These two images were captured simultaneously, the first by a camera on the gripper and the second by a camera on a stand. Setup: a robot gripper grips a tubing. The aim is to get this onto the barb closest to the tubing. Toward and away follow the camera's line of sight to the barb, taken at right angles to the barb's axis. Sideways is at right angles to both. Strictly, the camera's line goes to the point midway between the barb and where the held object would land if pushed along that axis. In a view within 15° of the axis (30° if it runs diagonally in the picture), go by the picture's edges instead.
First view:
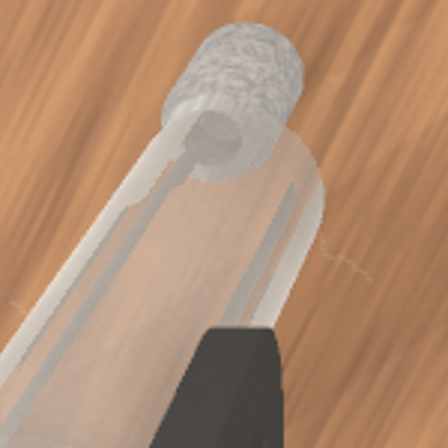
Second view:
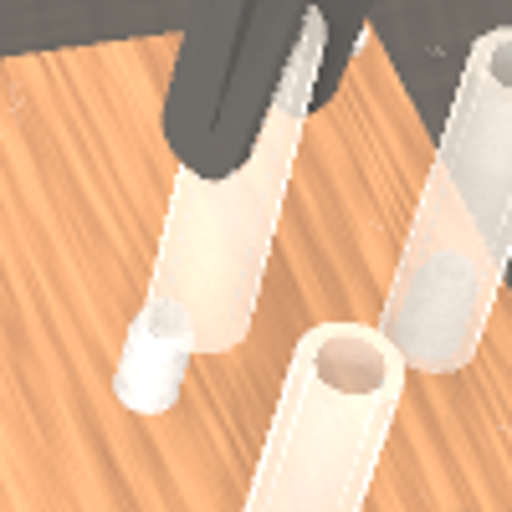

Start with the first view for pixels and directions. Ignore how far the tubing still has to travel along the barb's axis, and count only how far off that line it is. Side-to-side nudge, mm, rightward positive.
-3 mm

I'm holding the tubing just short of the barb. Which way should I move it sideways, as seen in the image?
Left.

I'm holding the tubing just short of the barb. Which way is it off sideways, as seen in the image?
Right.

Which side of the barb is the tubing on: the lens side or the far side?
the far side

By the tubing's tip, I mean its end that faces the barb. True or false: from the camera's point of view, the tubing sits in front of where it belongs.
False

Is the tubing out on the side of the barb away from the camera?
Yes
